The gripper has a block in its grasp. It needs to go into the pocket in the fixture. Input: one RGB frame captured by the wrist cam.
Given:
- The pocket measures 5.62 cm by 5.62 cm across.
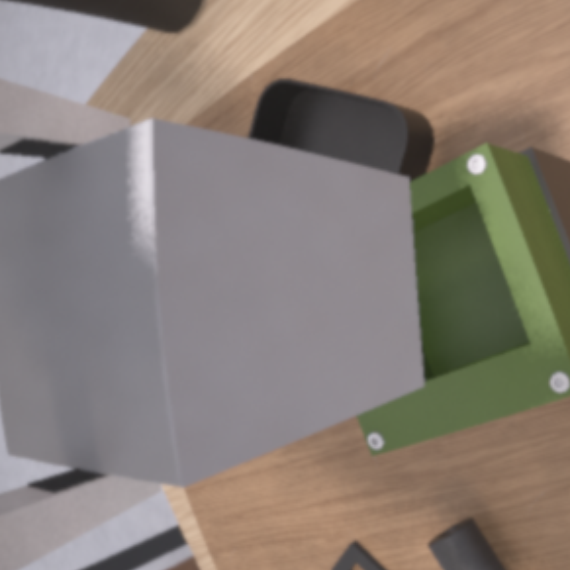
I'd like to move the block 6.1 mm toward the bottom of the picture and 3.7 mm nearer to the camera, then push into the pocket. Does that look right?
Not yet. Swing the block's rear end 5° further from the camera, pivoting on its tip. Roll it 17° anticlockwise, as seen from its rear end. Then make that move, and slide it straight in.
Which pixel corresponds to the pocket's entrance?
[430, 293]
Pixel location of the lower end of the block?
[328, 288]
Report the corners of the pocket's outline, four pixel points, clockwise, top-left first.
[342, 248], [470, 184], [530, 344], [394, 392]
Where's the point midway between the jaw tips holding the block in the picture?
[125, 307]
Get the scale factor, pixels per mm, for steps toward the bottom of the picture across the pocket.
2.9
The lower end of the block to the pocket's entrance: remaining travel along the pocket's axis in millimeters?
51.0 mm
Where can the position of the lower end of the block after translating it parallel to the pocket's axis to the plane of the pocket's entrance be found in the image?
[418, 276]
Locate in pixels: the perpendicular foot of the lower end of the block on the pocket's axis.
[342, 309]
